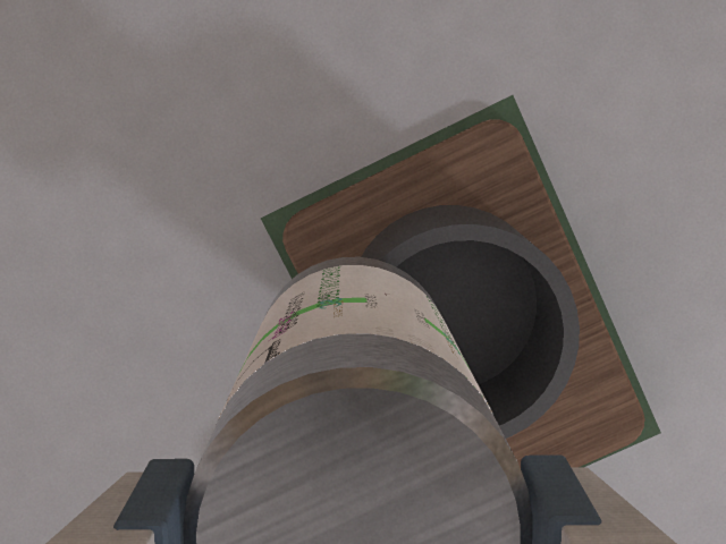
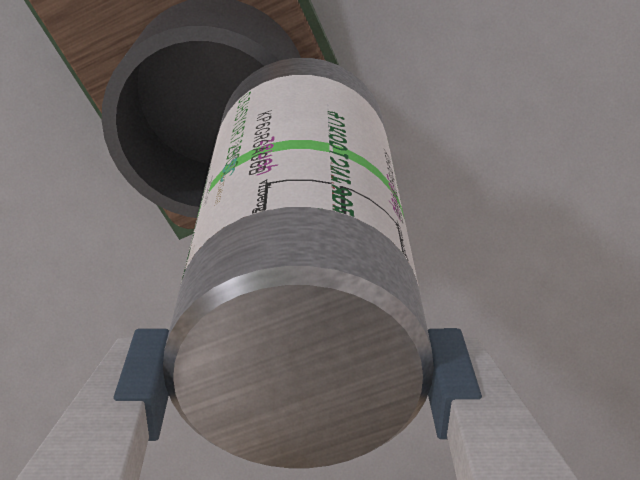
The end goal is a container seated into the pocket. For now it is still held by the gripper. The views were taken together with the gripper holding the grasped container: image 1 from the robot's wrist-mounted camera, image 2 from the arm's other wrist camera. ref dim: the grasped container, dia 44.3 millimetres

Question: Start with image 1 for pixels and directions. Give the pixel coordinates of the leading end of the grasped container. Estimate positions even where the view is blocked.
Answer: (353, 347)
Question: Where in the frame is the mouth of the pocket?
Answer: (463, 339)
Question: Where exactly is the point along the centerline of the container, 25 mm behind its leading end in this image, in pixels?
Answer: (353, 377)
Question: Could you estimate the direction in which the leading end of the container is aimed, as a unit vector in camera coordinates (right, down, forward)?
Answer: [-0.02, -0.16, 0.99]
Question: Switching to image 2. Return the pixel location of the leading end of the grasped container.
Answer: (302, 134)
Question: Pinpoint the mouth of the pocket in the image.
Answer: (205, 129)
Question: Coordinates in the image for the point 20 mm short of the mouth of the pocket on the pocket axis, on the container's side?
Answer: (196, 158)
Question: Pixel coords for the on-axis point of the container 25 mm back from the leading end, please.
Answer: (302, 177)
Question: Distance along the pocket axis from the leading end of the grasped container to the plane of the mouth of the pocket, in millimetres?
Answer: 4.2 mm
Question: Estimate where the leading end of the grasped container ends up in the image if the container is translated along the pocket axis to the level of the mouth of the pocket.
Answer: (302, 128)
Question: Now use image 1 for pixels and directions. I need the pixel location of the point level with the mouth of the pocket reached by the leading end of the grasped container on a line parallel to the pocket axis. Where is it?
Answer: (353, 341)
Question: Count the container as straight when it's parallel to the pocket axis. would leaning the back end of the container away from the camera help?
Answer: yes
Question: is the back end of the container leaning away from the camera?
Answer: no
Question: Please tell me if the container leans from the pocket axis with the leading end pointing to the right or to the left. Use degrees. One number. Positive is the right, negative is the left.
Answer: -1
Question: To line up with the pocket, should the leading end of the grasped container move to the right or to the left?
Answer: Right
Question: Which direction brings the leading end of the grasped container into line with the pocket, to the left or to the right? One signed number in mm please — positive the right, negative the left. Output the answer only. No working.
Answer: 26.5
